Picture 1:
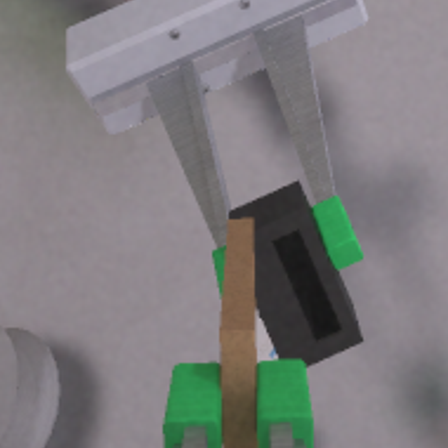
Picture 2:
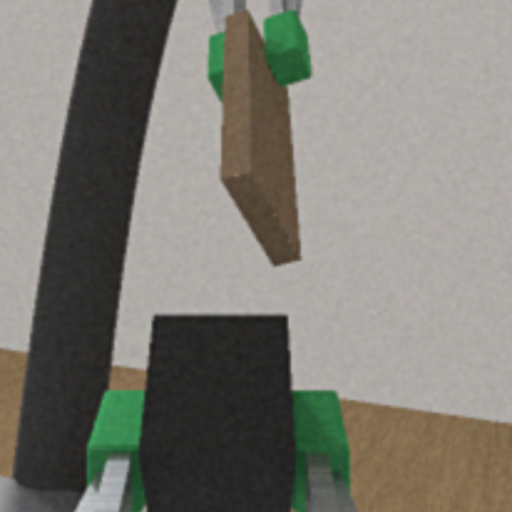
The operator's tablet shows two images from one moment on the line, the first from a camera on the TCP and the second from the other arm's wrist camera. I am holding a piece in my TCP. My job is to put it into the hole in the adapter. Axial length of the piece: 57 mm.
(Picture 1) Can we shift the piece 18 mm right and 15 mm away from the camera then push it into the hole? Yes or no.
No. Twist the piece 22.2 deg counterclockwise, as seen from its tail end. Then make that move, and slide it straight in.
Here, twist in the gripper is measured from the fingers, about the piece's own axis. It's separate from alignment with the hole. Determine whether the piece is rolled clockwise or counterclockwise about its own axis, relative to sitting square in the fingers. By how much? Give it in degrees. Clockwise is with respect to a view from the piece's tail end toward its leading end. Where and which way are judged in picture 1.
0.0 deg
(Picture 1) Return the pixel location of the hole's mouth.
[306, 286]
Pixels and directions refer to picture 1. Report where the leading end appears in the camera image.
[242, 276]
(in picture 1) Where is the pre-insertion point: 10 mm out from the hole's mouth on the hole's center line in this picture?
[309, 303]
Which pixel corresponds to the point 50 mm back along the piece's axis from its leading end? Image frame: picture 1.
[239, 389]
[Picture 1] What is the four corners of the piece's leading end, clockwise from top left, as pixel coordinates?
[228, 218], [253, 218], [256, 333], [231, 334]
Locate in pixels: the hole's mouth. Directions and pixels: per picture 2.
[203, 378]
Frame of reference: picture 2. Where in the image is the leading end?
[262, 222]
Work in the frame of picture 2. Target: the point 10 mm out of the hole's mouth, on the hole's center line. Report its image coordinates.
[205, 332]
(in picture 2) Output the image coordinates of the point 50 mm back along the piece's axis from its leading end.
[258, 70]
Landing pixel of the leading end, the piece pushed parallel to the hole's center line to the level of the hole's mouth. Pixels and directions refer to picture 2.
[265, 320]
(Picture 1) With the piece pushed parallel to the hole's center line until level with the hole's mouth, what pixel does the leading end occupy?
[242, 241]
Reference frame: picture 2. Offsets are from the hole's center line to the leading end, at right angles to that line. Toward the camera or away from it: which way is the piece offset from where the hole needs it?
Toward
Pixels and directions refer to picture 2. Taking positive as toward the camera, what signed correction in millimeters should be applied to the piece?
-20 mm
